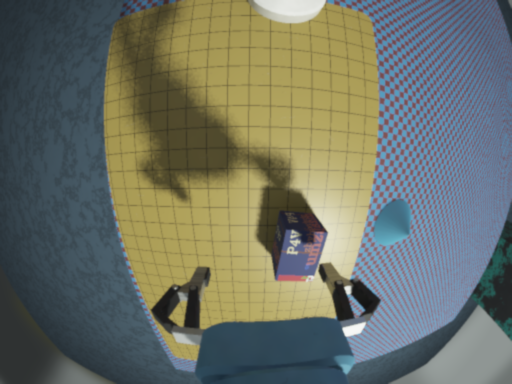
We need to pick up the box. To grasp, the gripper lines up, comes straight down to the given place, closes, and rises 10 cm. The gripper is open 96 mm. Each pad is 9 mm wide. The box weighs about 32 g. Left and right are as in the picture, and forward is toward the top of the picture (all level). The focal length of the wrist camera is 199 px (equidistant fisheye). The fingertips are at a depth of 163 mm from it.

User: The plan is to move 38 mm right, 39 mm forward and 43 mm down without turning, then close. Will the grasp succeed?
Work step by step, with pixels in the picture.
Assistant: Open fingertips: (253, 212) and (344, 209)
Their height above the table: 30 mm
Way in: clear.
Between the pads: nothing. They close 6 mm to the side of it.
Answer: No.
